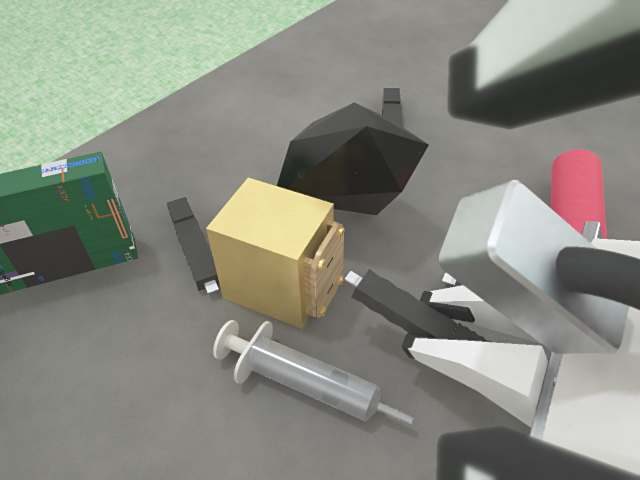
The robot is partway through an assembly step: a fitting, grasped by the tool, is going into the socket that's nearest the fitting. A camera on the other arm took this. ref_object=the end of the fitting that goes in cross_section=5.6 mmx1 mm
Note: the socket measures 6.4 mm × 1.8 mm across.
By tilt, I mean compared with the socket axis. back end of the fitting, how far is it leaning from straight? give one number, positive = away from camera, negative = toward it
+7°

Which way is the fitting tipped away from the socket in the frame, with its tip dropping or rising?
rising

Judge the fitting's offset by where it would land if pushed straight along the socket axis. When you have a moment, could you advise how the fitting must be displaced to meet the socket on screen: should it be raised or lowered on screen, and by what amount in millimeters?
Raised, 3 mm

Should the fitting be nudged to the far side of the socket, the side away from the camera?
Yes

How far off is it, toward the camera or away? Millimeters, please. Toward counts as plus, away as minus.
+4 mm
